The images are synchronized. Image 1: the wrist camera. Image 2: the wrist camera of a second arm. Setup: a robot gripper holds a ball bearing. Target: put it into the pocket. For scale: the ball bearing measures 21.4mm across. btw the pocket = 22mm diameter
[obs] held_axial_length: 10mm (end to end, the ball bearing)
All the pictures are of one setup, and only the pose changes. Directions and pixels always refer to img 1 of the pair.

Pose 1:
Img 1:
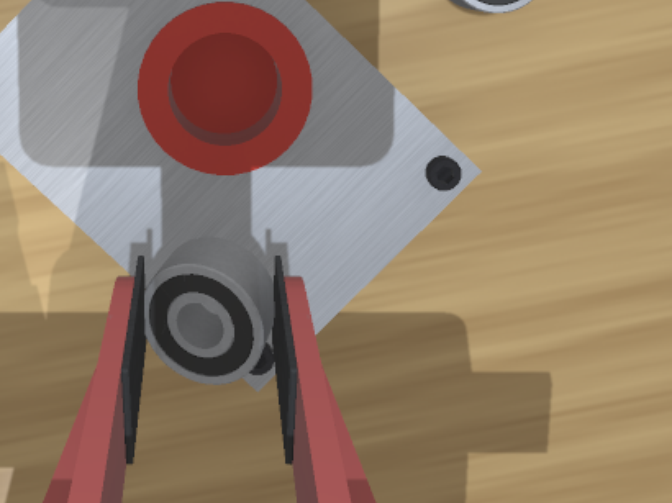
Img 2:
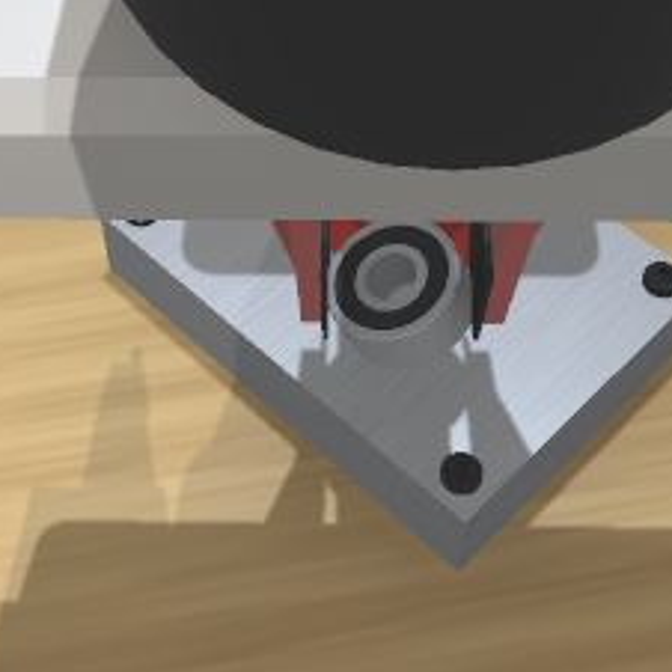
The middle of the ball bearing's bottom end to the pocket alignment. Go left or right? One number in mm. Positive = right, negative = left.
+3

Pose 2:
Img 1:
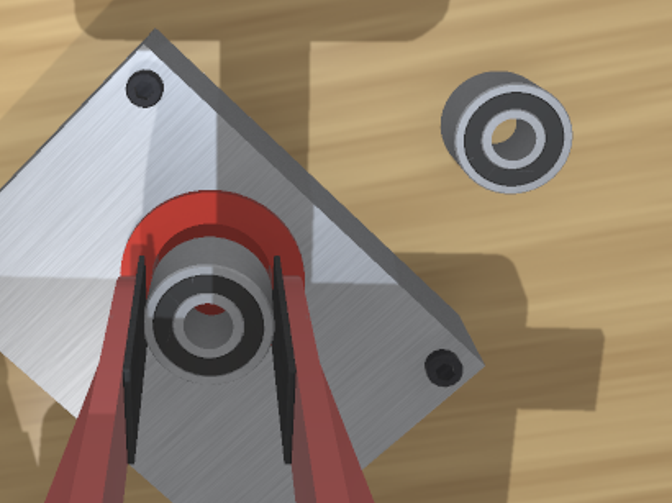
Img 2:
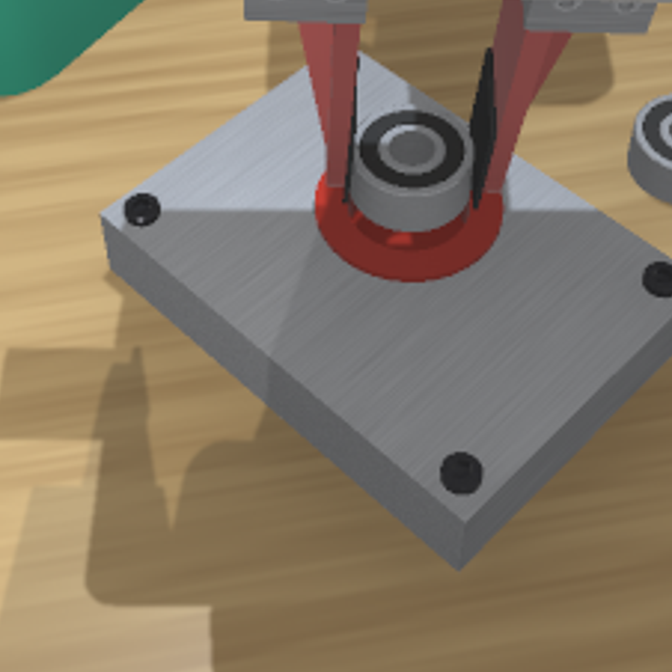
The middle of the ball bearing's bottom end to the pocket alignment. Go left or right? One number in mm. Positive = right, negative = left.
0

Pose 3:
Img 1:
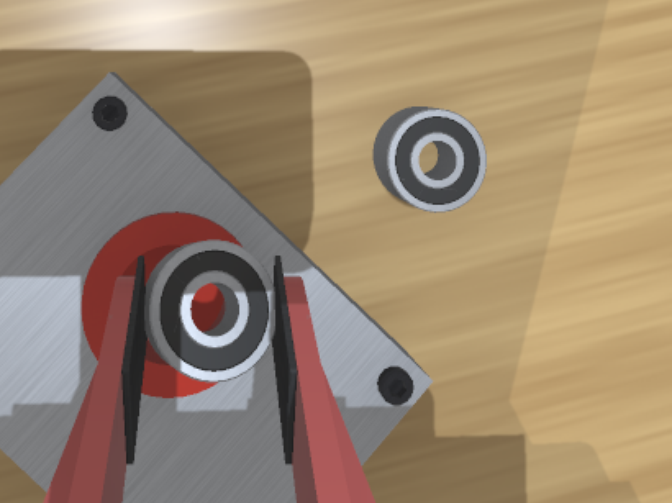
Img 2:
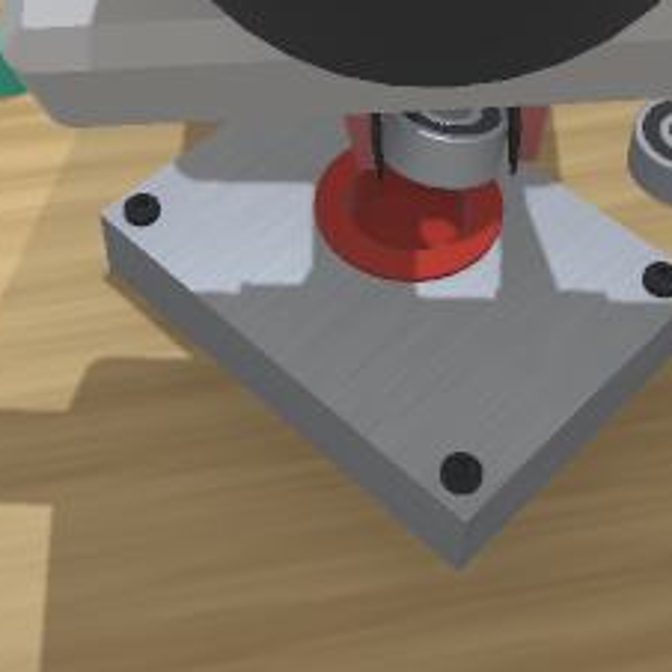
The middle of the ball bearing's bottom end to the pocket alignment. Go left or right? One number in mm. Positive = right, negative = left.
-5

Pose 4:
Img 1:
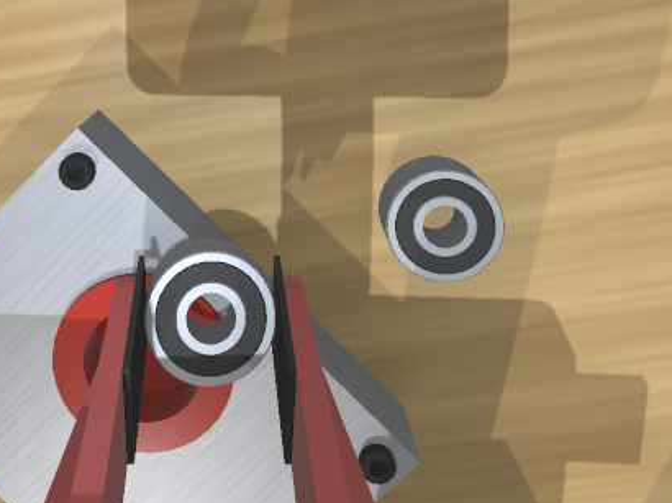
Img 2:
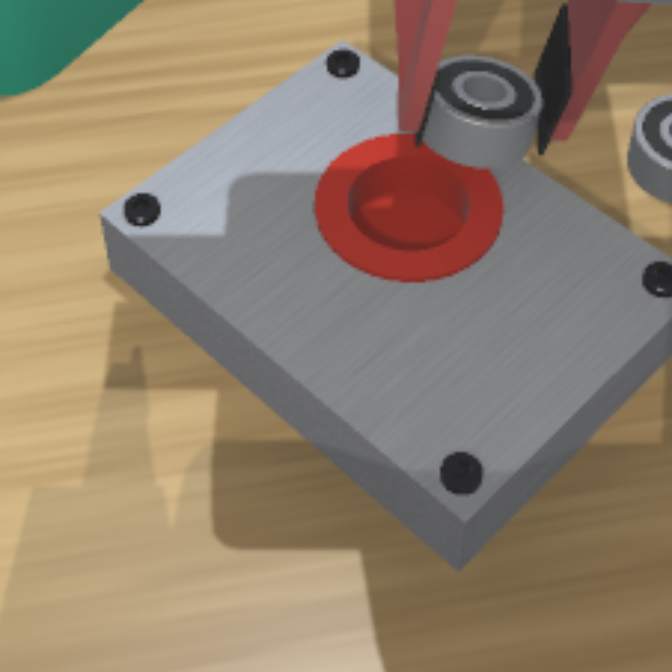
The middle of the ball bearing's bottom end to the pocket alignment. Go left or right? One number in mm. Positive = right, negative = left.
-8

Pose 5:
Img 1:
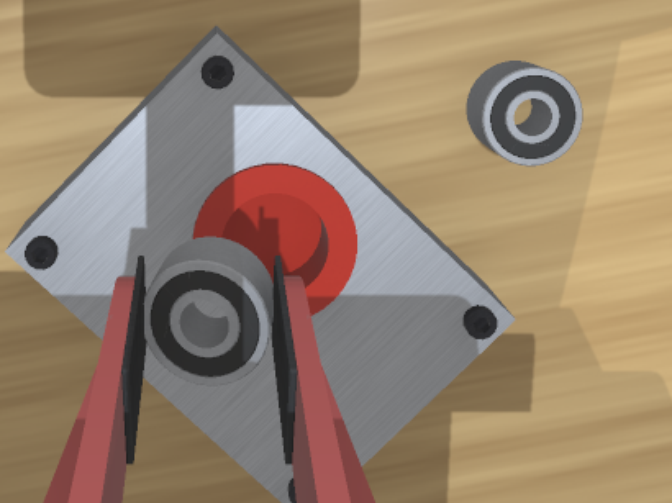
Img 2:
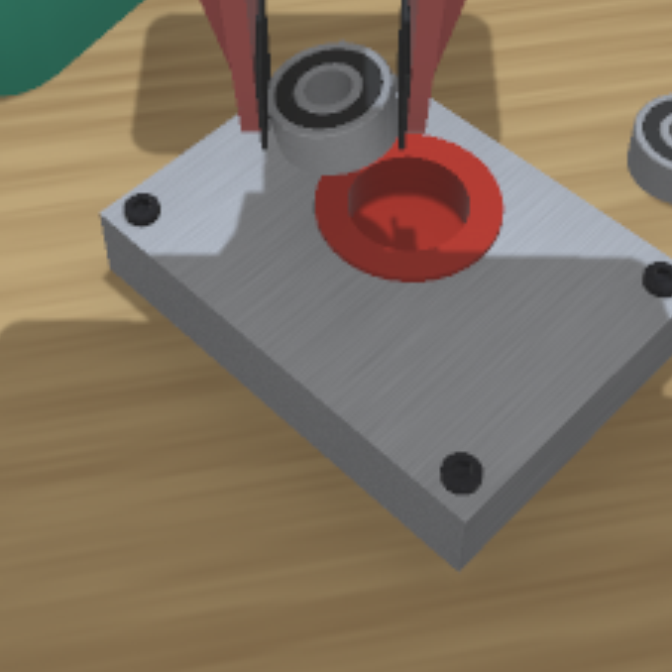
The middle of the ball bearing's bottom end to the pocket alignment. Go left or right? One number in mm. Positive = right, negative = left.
+12

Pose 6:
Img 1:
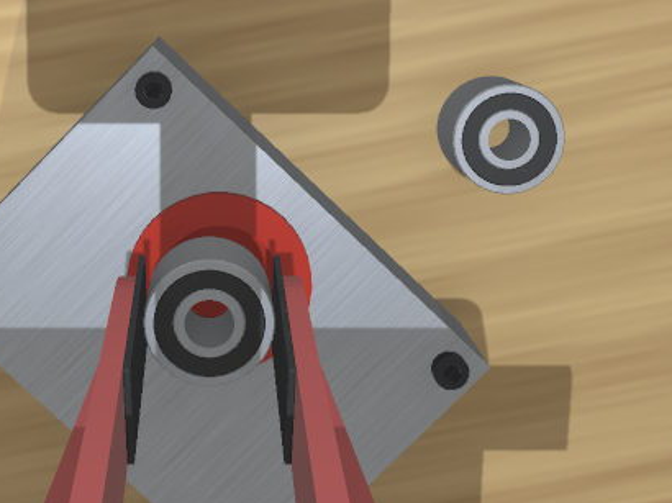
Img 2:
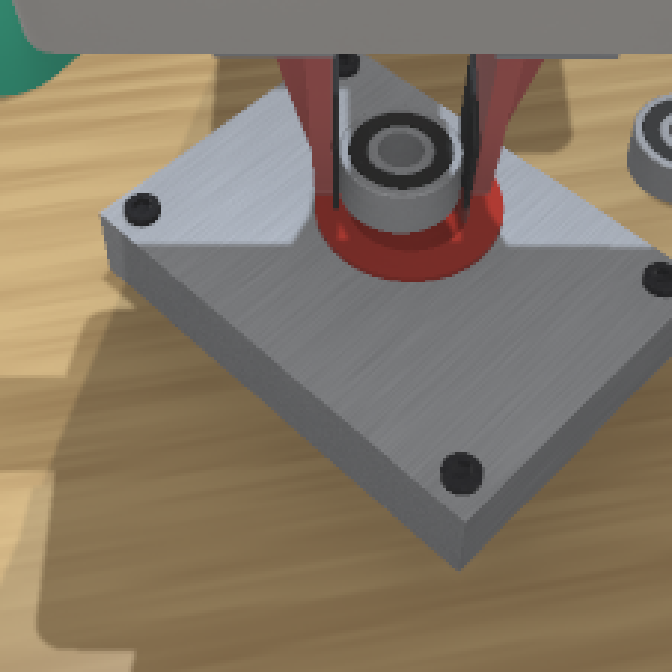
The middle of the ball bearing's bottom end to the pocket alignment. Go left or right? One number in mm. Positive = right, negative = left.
+2
